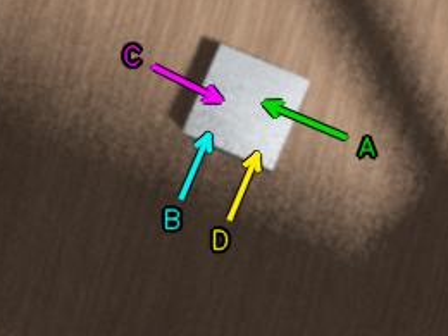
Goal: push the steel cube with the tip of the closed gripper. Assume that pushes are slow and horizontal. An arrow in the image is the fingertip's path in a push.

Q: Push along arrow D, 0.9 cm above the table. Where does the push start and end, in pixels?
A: From (229, 218) to (257, 154)

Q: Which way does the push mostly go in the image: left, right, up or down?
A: up

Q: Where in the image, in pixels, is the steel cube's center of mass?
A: (246, 113)

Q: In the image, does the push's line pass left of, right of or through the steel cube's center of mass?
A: Right of it

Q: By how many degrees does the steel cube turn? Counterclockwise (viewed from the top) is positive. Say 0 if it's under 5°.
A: 19
